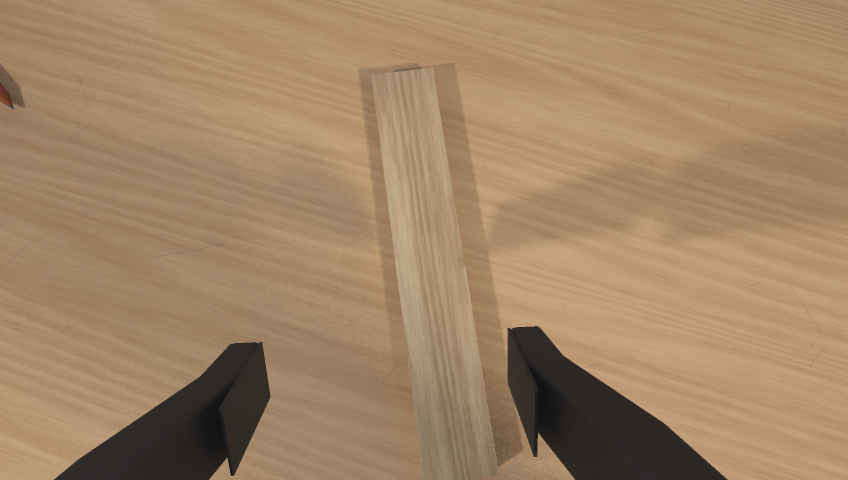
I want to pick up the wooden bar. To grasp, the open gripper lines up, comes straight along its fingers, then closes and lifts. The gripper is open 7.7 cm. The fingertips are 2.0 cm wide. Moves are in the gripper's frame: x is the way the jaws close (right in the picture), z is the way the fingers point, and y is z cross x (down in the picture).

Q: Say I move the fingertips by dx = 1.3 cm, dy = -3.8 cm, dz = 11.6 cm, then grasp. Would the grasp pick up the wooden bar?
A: Yes
